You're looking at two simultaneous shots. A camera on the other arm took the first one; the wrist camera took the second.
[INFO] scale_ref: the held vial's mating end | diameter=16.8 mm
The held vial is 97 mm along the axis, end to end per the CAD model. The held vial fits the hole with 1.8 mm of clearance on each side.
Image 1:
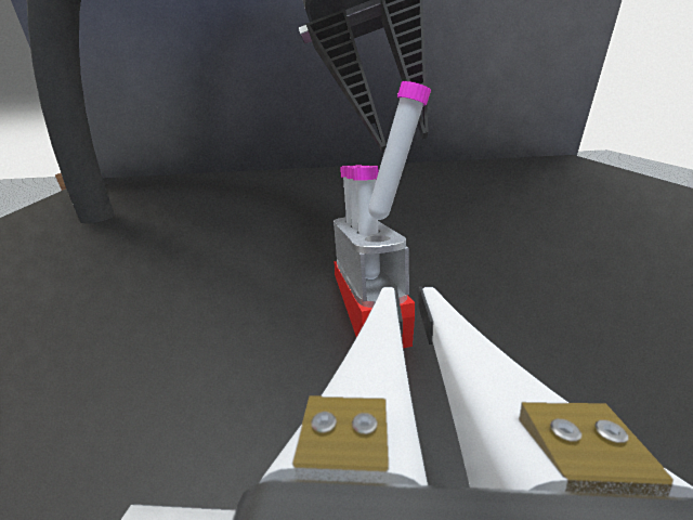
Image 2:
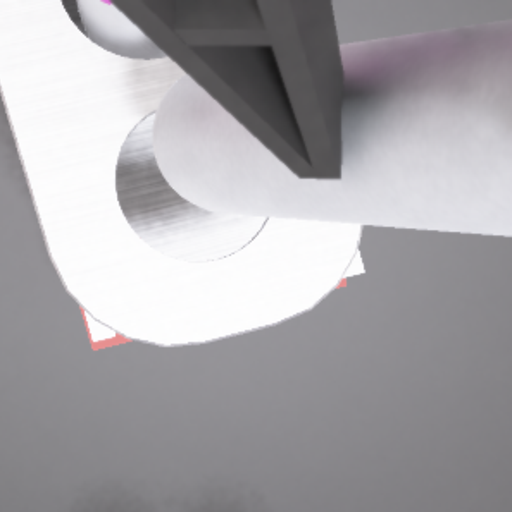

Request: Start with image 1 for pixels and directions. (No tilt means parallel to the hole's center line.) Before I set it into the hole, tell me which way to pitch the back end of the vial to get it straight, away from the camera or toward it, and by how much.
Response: Away from the camera by 1.6°
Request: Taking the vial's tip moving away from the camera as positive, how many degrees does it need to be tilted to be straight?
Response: -1.6°
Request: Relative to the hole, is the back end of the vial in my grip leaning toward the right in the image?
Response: Yes
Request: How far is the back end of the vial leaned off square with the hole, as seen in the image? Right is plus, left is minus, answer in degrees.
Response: 19.0°
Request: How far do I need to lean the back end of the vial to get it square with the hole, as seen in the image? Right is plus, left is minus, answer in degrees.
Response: -19.0°
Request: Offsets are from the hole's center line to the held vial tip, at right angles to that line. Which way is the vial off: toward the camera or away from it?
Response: Away from the camera, 4.4 mm.
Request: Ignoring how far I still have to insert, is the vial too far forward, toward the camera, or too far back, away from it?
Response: It's too far back.
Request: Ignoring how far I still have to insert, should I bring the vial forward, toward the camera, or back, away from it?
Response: I should bring it forward.
